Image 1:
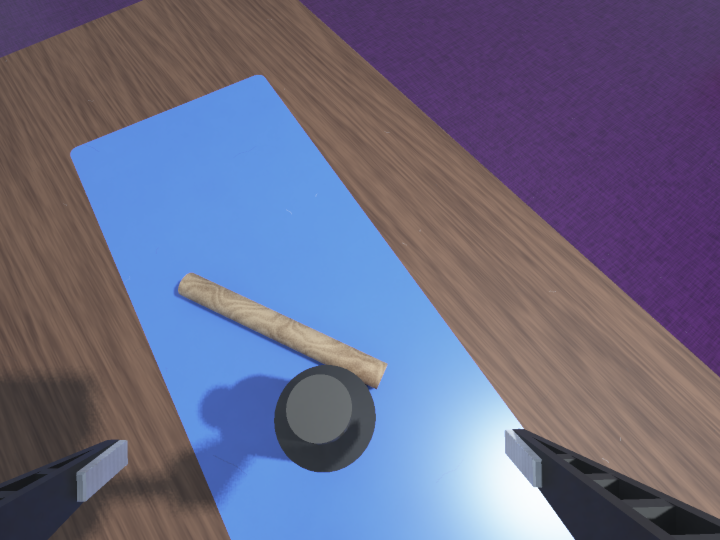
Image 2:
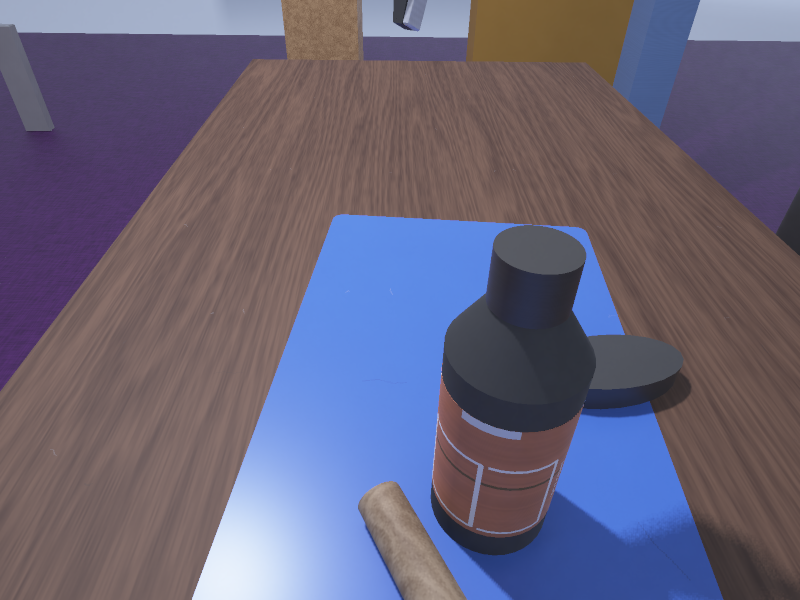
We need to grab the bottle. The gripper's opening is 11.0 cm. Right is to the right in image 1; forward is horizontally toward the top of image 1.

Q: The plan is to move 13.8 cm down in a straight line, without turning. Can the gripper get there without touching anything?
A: Yes.
